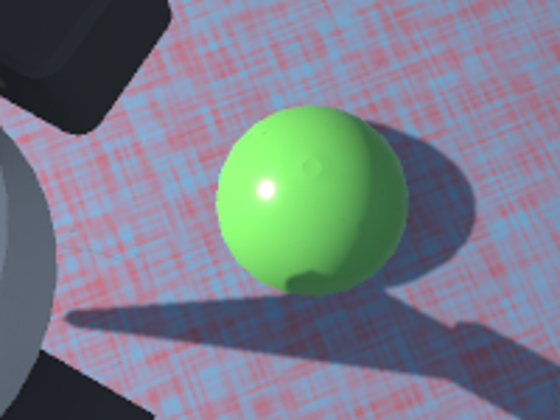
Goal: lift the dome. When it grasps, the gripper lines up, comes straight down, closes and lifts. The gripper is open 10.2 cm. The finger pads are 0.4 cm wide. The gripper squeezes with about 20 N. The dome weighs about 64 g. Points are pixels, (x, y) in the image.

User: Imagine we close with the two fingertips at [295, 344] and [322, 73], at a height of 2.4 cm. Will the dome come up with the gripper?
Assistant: No
